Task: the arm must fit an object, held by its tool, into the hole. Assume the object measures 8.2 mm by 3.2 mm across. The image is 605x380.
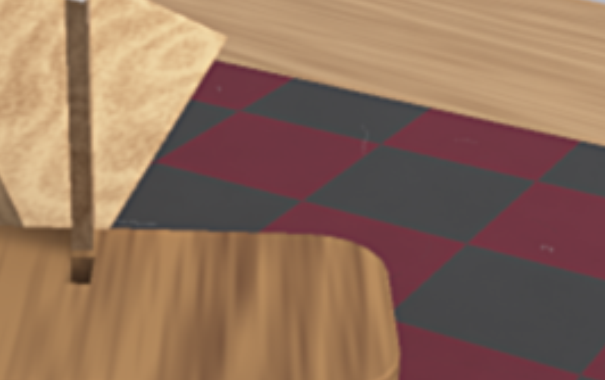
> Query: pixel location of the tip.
[83, 235]

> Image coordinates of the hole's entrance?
[80, 270]

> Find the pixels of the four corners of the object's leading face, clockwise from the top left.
[74, 220], [95, 220], [93, 251], [72, 251]

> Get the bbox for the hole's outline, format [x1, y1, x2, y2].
[64, 256, 95, 284]

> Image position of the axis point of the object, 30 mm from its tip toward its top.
[79, 66]

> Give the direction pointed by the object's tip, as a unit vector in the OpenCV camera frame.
[0.01, 0.87, 0.49]

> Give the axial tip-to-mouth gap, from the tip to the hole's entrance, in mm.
0.8 mm

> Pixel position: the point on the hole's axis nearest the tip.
[80, 265]

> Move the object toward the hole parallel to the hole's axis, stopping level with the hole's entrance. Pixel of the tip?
[83, 240]

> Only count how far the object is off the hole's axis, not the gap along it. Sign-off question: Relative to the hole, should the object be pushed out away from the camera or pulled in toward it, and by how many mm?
In toward the camera, 10.1 mm

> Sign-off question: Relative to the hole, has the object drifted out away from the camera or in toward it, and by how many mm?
Out away from the camera, 10.1 mm

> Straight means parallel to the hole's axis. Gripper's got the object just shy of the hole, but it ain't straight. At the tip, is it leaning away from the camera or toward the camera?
Away

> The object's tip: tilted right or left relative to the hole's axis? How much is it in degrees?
right, 1°

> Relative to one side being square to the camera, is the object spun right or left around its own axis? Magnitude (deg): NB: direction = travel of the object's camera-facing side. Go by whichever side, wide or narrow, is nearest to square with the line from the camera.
left, 3°
